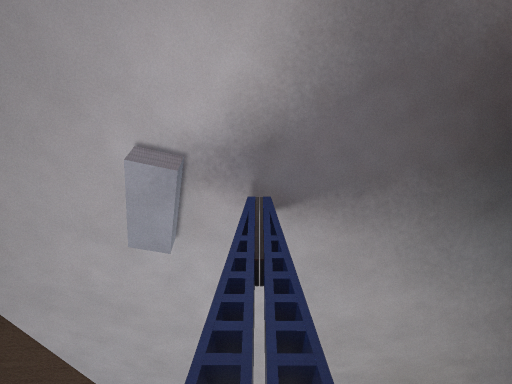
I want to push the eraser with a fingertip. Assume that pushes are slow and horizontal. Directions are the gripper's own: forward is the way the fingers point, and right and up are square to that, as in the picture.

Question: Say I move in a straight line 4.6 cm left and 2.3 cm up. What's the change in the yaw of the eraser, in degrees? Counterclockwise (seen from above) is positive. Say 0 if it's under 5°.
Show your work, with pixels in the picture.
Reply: The push goes from [259, 209] to [156, 171].
In the picture, it goes mostly left.
The center of mass is at [154, 205].
The push's line passes above the center of mass.
Pushing left, above the center of mass, turns it counterclockwise.
Answer: 28
